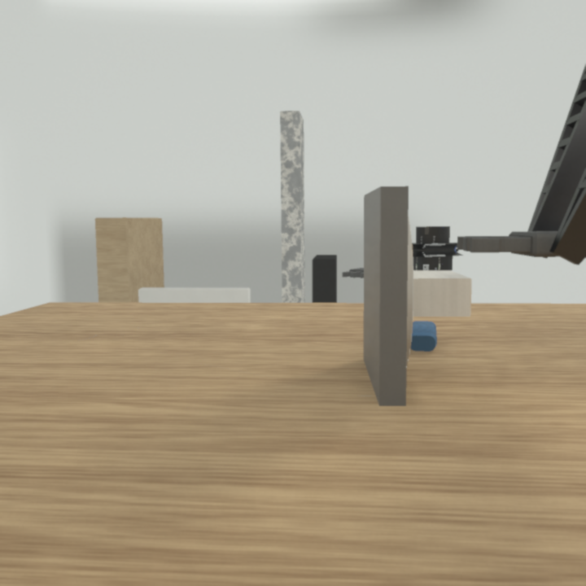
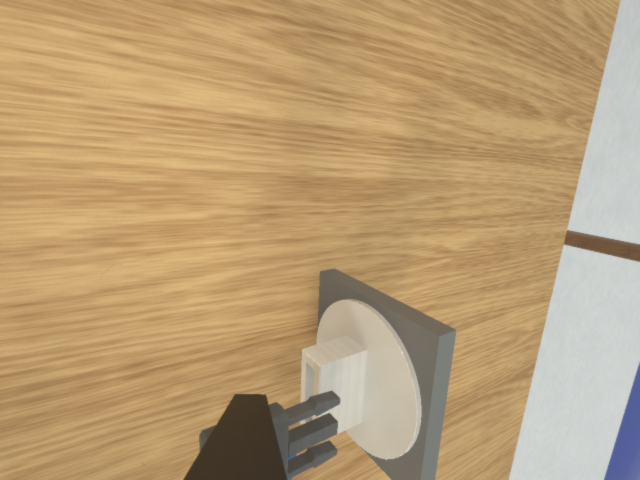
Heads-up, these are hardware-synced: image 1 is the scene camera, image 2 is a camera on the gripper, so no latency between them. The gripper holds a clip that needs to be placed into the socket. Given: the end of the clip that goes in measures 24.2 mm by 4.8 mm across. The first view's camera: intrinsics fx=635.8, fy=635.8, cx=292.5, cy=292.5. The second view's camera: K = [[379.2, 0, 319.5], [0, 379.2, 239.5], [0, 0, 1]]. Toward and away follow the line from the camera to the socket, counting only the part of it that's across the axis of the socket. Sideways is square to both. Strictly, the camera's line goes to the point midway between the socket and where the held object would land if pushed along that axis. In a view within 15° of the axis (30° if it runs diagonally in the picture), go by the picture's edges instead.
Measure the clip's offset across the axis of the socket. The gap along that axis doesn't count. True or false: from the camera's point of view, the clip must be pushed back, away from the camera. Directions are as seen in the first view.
True
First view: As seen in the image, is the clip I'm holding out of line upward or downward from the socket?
upward
